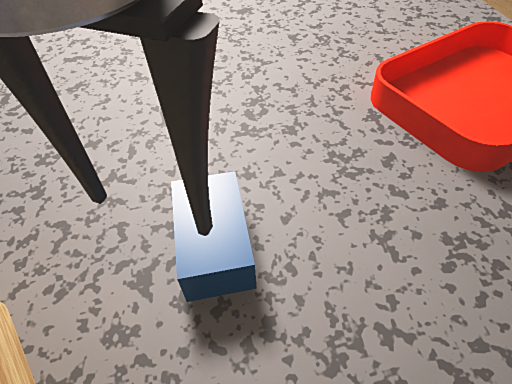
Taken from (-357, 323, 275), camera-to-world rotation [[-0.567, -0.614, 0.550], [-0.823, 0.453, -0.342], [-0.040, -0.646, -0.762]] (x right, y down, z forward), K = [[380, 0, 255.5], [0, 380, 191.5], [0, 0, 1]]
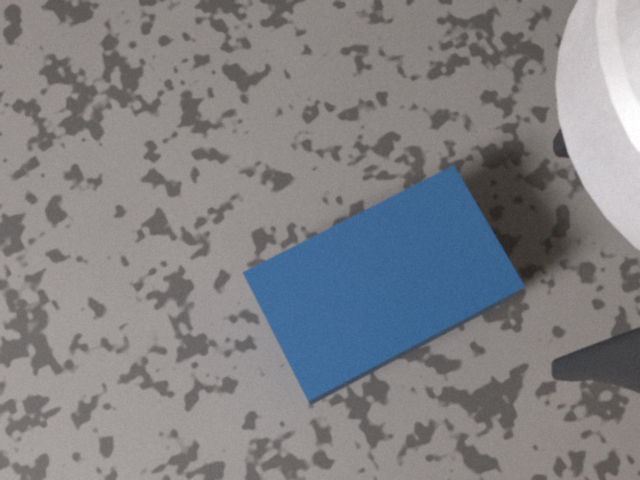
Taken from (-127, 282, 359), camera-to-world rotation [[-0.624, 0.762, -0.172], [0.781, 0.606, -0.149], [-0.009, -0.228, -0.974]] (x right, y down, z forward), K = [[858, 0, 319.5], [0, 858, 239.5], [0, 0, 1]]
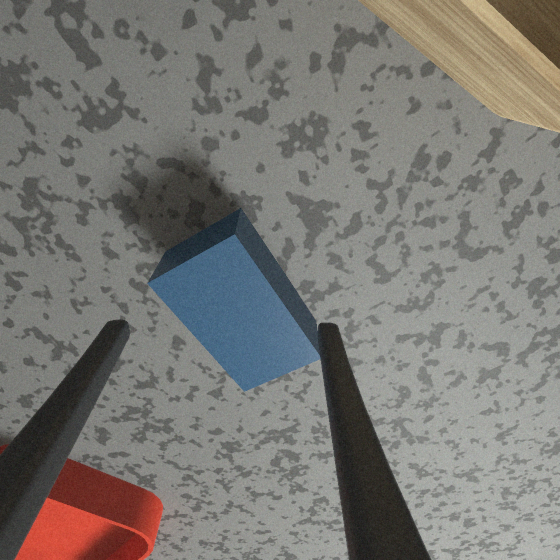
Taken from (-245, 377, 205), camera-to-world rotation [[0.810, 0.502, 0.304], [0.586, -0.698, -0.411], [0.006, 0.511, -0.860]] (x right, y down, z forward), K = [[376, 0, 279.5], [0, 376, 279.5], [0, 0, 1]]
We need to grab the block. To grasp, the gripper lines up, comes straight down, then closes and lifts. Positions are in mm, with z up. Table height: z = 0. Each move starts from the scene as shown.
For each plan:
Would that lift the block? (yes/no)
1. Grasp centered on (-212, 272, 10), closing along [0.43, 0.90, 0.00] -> yes
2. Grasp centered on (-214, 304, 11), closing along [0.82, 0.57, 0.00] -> no
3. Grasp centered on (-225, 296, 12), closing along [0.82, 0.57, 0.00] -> no
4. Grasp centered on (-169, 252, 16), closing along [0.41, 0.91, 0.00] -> yes
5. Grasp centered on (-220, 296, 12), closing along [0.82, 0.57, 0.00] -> no
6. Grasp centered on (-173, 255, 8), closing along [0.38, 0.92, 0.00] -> yes
